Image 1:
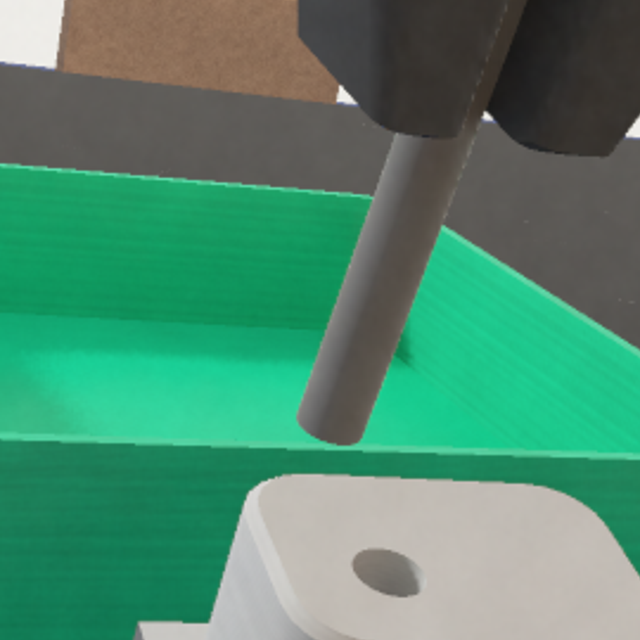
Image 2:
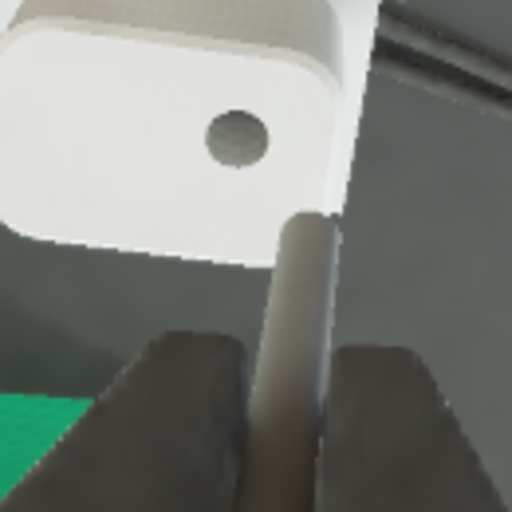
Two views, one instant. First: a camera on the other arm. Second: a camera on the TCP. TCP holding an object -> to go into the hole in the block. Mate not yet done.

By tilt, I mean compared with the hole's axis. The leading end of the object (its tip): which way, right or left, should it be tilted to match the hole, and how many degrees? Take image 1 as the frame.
Right, 2°
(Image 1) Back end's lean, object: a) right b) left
a
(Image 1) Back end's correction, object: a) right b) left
b
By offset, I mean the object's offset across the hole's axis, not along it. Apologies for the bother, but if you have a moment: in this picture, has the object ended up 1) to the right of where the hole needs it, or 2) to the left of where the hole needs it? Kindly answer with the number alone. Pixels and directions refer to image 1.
2
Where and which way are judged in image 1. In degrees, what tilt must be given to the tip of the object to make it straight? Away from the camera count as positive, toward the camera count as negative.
+2°
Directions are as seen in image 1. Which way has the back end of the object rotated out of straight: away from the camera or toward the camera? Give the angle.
Away from the camera, 2°
